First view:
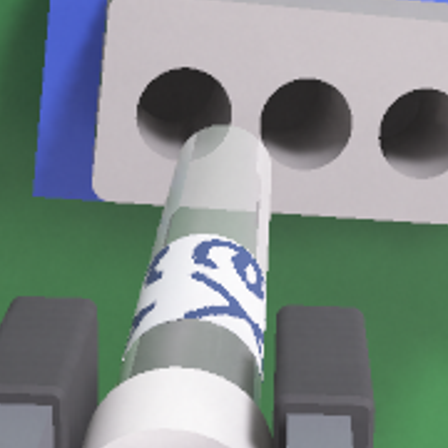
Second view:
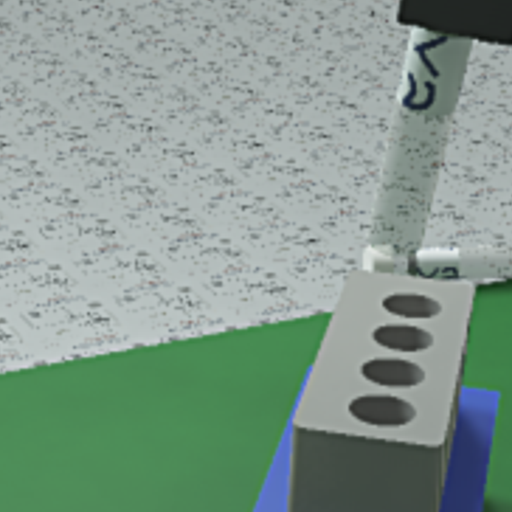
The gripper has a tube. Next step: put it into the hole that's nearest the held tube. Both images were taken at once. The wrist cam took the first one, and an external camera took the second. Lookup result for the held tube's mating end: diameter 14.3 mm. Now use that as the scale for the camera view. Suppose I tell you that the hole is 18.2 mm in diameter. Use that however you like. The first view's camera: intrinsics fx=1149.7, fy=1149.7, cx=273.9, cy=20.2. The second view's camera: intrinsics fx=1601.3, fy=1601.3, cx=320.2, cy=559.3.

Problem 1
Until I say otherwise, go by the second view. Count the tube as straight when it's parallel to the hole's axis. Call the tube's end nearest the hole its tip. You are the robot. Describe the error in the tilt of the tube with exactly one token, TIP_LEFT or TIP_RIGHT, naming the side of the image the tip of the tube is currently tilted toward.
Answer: TIP_LEFT
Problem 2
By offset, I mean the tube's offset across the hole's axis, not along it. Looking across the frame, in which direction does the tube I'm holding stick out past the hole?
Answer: To the left.
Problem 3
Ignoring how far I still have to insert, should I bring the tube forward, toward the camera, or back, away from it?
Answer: I should bring it forward.
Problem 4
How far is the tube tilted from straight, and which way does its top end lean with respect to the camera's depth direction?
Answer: 8.9 degrees, top end toward the camera
